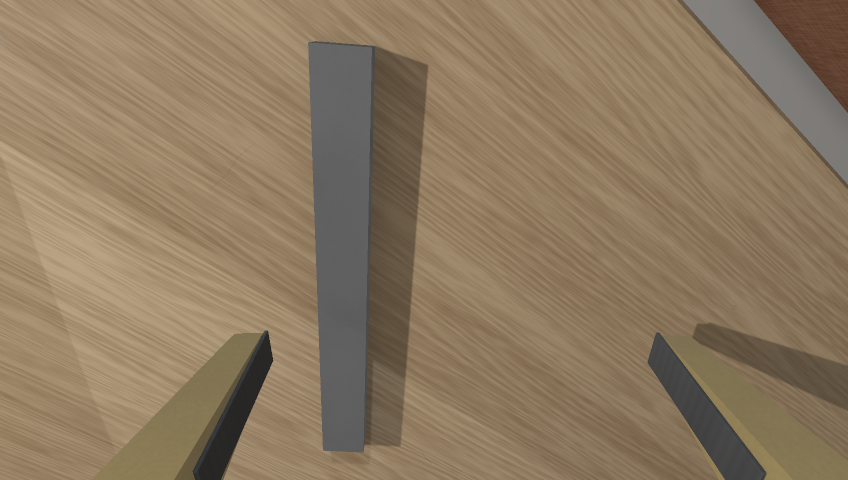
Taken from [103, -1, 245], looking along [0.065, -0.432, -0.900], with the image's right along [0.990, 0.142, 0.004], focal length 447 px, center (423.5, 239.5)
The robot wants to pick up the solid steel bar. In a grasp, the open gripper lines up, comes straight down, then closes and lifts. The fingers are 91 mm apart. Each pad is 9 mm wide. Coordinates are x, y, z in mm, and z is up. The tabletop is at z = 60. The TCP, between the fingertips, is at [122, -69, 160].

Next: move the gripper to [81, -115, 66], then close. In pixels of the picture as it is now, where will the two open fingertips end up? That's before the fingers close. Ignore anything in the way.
[245, 282] and [440, 283]

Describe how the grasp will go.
It's held firmly, and lifts cleanly.

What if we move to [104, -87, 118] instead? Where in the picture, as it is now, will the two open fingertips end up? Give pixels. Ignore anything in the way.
[255, 302] and [523, 303]

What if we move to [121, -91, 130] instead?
[296, 339] and [580, 340]

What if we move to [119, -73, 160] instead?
[261, 357] and [635, 359]

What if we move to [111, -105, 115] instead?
[279, 340] and [529, 341]

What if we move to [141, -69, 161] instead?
[351, 357] and [730, 359]

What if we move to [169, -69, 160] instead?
[465, 366] and [833, 368]

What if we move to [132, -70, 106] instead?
[347, 252] and [607, 253]

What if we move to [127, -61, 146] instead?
[306, 290] and [655, 292]
